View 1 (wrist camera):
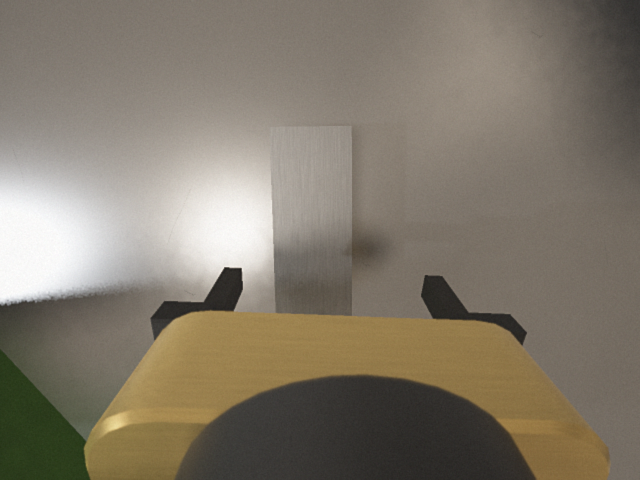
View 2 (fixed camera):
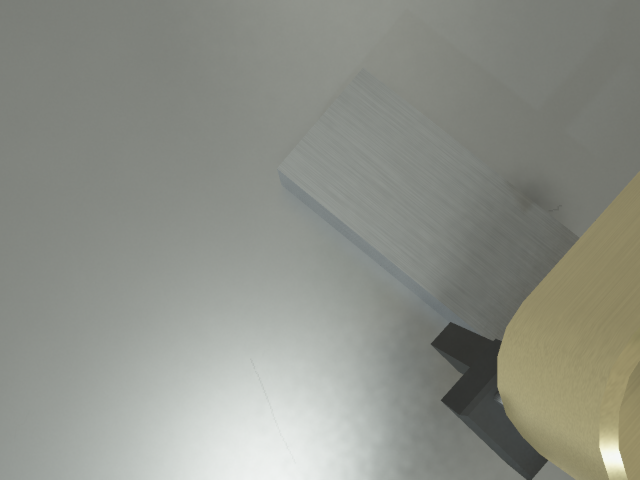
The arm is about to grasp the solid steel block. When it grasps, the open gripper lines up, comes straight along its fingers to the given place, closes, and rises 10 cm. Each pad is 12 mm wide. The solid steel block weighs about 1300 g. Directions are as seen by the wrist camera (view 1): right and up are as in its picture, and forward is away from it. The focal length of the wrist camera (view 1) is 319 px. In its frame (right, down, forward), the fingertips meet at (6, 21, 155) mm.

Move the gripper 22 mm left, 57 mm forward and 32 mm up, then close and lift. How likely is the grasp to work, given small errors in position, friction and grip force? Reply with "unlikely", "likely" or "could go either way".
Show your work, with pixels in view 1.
Open fingertips: (229, 219) and (361, 224)
Their height above the table: 11 mm
Way in: clear.
The fingers overlap it by 19 mm from their tips.
Width at the pads: 48 mm
Once gripped, the pads press on it head-on.
Weight: about 1300 g
Center of mass: (312, 225)
The pads can hold that.
Answer: likely
